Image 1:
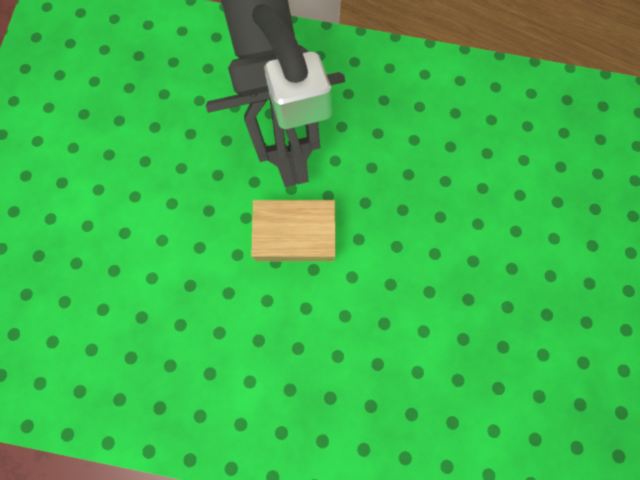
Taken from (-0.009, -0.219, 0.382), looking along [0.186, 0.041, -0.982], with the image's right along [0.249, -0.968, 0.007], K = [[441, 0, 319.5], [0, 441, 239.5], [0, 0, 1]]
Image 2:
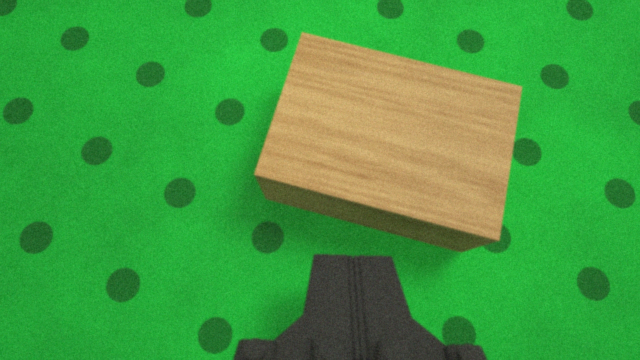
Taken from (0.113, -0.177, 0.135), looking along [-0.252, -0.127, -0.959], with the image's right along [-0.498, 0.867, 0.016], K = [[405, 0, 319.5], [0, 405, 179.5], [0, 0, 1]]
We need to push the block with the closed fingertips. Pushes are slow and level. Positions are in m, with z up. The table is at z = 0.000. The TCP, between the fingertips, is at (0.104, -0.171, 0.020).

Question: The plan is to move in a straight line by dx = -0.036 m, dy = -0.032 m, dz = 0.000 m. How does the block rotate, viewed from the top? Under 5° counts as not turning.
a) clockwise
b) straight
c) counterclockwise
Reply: a

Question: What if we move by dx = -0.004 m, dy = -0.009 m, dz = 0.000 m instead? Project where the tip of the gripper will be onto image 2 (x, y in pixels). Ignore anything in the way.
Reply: (330, 250)
